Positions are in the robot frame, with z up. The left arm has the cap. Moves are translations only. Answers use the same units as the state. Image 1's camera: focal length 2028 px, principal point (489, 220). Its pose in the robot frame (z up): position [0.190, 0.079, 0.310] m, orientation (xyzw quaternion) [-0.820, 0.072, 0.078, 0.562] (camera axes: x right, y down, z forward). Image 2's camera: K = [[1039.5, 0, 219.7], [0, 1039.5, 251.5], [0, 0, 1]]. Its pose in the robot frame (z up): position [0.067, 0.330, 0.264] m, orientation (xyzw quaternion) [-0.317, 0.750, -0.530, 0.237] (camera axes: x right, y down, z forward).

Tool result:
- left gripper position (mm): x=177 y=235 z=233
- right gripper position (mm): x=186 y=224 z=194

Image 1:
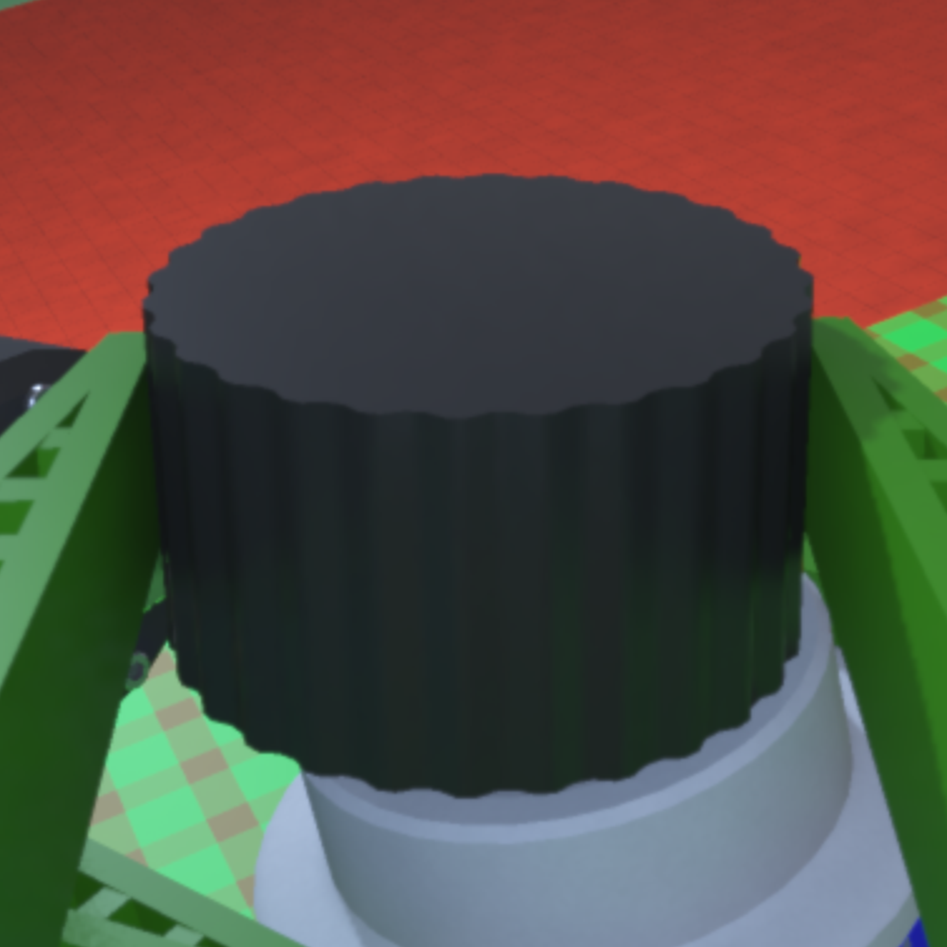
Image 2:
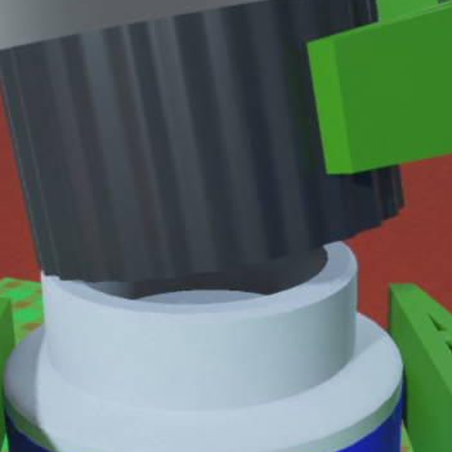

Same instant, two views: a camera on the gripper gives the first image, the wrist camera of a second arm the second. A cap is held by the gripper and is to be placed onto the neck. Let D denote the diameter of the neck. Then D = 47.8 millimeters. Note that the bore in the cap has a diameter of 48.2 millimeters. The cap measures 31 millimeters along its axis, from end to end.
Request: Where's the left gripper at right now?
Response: x=177 y=235 z=233
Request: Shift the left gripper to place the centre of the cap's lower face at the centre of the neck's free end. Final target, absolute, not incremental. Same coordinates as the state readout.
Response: x=182 y=235 z=228
